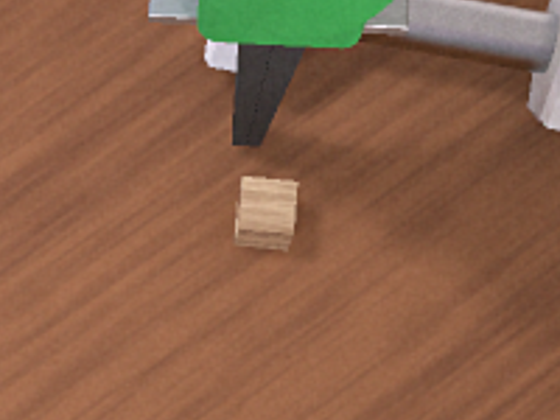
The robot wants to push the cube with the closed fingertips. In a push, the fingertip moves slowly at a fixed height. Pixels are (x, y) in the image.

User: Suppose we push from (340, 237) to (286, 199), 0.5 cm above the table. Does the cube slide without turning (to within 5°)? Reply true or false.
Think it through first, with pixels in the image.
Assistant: In the image, it goes mostly left.
The center of mass is at (265, 213). Projected to the push's height, it's at (263, 218).
The push's line passes above the center of mass.
Pushing left, above the center of mass, turns it counterclockwise.
Answer: false
